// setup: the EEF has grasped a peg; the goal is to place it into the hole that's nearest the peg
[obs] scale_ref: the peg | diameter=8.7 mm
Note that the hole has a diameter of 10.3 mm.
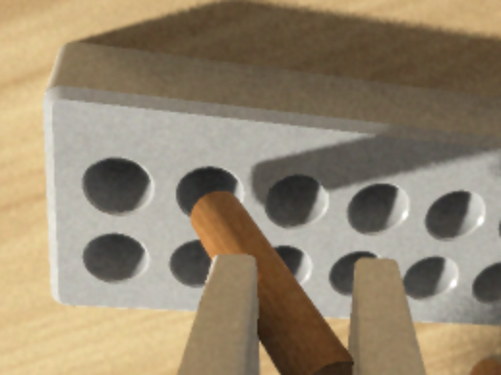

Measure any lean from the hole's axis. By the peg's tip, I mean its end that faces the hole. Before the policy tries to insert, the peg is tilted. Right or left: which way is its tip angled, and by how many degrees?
Left, 17 degrees

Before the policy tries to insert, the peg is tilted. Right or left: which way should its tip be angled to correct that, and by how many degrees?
Right, 17 degrees

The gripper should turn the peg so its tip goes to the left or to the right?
So the tip goes to the right.

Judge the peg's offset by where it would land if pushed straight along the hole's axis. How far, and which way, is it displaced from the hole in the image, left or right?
1 mm right

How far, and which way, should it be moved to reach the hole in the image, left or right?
1 mm left
